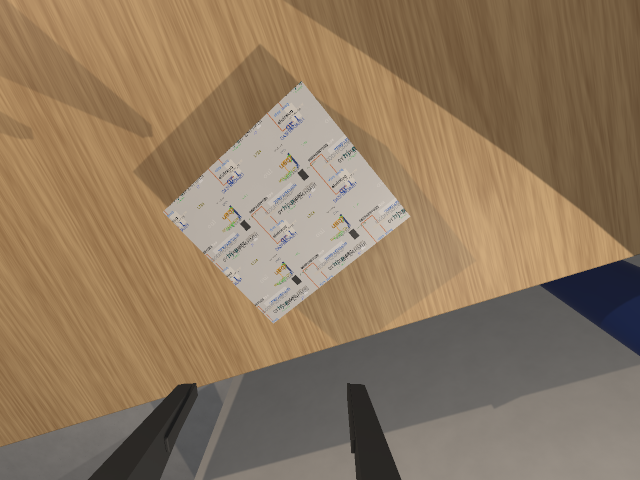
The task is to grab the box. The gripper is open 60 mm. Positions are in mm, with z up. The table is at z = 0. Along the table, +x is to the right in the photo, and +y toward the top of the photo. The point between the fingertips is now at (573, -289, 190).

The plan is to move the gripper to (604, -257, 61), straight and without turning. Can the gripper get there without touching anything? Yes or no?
Yes

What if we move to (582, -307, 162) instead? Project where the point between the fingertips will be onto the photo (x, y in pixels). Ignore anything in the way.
(298, 380)

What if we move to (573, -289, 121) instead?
(289, 307)

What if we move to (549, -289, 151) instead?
(235, 335)

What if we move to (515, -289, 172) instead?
(150, 359)

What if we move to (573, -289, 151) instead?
(283, 336)

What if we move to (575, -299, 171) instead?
(282, 377)

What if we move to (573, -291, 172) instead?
(278, 363)
